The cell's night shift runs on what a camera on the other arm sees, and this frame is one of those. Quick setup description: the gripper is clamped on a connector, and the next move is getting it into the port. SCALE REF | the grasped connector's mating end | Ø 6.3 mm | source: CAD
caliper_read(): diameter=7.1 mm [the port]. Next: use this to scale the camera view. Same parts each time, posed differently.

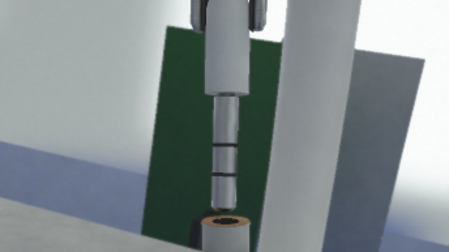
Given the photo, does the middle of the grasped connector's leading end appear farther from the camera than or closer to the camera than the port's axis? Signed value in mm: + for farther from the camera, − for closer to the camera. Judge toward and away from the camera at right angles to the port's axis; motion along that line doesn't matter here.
+3.6
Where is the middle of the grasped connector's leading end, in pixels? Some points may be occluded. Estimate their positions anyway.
(223, 210)

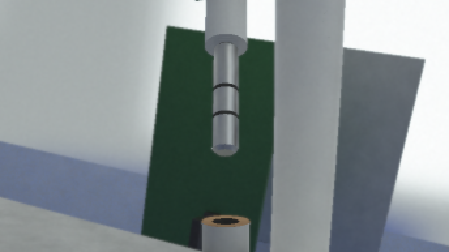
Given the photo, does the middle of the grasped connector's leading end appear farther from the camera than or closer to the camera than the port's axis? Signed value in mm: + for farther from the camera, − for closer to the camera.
-1.2
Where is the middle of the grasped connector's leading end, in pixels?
(225, 152)
